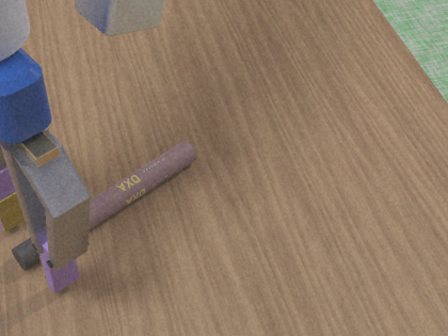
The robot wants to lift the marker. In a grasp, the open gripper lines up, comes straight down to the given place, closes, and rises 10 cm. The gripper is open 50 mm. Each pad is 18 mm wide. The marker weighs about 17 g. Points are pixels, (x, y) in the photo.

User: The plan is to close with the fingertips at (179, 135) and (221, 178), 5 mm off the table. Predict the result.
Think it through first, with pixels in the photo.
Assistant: Way in: clear.
The fingers overlap it by 11 mm from their tips.
Width at the pads: 15 mm
Once gripped, the pads press on it head-on.
Weight: about 17 g
Center of mass: (108, 202), 70 mm horizontally from the middle of where it's gripped
The pads can hold that.
Answer: It's held firmly, and lifts cleanly.
